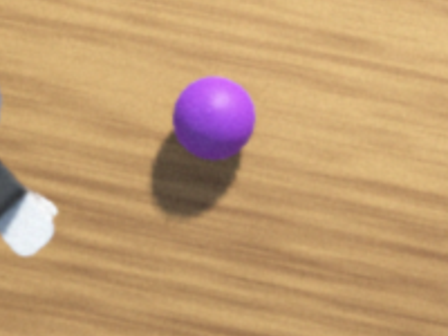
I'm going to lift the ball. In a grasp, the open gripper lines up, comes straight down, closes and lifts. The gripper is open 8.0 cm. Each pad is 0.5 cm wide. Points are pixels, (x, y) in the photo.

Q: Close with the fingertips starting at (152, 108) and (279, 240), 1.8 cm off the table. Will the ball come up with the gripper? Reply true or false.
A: false
